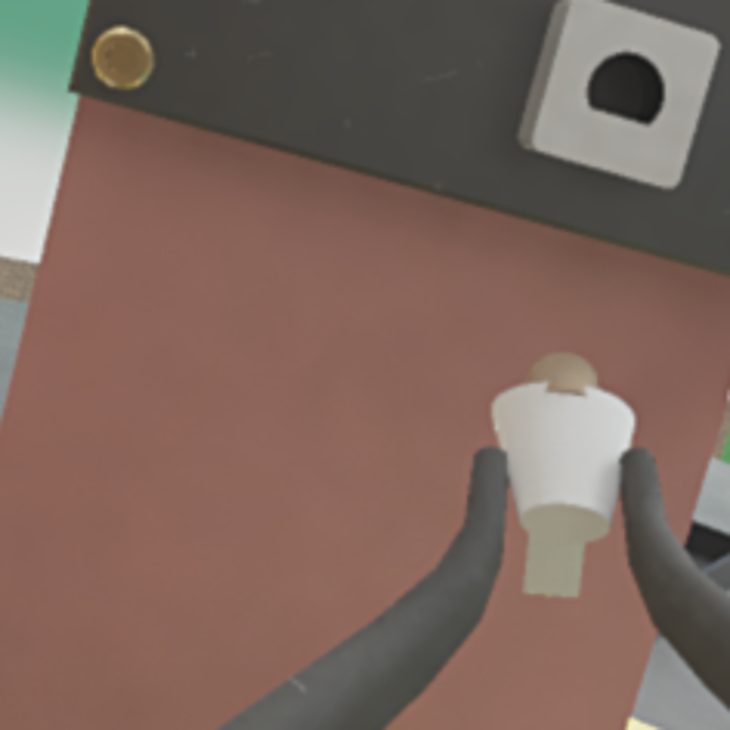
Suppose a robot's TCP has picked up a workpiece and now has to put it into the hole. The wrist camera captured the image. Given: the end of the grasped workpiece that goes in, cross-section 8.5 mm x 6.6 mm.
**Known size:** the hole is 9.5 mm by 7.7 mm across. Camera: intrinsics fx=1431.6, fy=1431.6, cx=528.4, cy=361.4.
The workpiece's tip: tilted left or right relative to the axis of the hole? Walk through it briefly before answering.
Tip at (562,385)
30 mm back along its center line: (564,486)
If it were straight, that would be at (620,445)
The difference has a component of 53.8 px left
At about 9.96 px/mm, that's 53.8 / 9.96 = 5.4 mm
Its back end leans asin(5.4 / 30) = 10° that way, so its tip points right
=> right
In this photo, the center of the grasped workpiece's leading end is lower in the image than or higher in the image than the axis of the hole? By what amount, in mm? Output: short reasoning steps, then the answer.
Tip at (562,385), hole at (626,93)
Gap along the axis ≈ 3.3 mm
Pushed straight in, it lands at (556,379)
Its miss has a component of 285.4 px down in the image
Scale that way ≈ 8.39 px/mm
Offset = 285.4 / 8.39 = 34.0 mm
=> lower, 34.0 mm
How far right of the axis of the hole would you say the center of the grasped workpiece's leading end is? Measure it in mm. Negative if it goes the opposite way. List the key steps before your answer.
Tip at (562,385), hole at (626,93)
Gap along the axis ≈ 3.3 mm
Pushed straight in, it lands at (556,379)
Its miss has a component of 67.0 px left
Scale that way ≈ 8.23 px/mm
Offset = 67.0 / 8.23 = 8.1 mm
=> -8.1
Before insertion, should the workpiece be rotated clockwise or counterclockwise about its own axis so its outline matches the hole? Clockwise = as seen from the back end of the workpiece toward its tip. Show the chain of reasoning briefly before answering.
Across its tip, its midline runs from (528,381) to (595,388)
Matched to the hole, that would run from (529,375) to (594,394)
So it's rolled about 11° counterclockwise
=> clockwise
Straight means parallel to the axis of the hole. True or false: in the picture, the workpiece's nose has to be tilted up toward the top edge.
False
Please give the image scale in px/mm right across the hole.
8.3
